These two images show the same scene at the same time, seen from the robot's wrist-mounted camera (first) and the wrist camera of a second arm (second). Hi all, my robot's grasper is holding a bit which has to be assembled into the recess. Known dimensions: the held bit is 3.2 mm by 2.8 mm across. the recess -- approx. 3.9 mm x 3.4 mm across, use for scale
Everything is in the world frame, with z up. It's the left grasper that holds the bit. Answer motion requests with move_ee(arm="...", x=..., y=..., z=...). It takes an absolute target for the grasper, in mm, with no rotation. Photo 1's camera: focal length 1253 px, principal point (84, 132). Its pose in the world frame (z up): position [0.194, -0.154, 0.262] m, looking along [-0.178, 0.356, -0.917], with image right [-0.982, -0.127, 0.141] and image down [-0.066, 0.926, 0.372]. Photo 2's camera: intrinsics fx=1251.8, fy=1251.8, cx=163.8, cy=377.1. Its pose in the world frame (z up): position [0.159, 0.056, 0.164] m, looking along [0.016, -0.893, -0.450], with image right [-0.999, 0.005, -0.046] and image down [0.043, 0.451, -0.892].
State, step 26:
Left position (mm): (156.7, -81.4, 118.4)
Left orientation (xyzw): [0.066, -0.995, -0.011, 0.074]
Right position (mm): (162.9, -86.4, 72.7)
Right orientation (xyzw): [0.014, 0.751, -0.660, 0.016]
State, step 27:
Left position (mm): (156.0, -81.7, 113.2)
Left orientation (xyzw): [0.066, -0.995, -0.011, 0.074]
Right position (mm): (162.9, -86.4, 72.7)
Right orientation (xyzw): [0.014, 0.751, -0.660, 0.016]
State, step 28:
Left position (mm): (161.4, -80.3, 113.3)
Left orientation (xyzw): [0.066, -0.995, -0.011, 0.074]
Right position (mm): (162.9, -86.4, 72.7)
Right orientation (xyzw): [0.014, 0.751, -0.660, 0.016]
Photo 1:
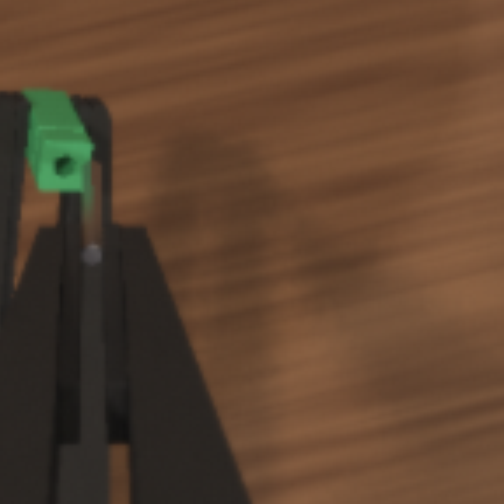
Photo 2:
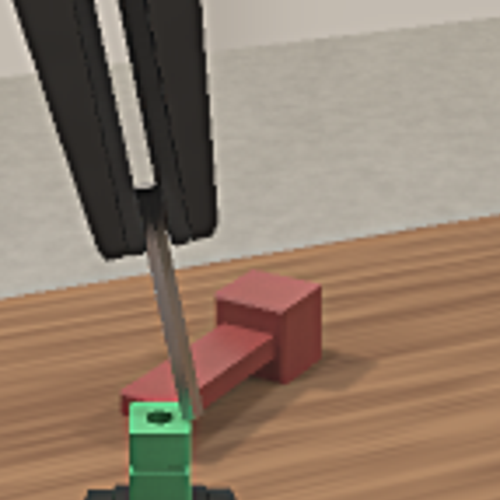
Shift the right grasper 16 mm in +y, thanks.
move_ee(arm="right", x=162.9, y=-70.4, z=72.7)

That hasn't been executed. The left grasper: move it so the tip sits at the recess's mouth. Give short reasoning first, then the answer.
Now at (161.4, -80.3, 113.3)
Move by (4.1, 0.0, -0.2)
x: 161.4 + 4.1 = 165.5
y: -80.3 + 0.0 = -80.3
z: 113.3 - 0.2 = 113.1
Answer: move_ee(arm="left", x=165.5, y=-80.3, z=113.1)
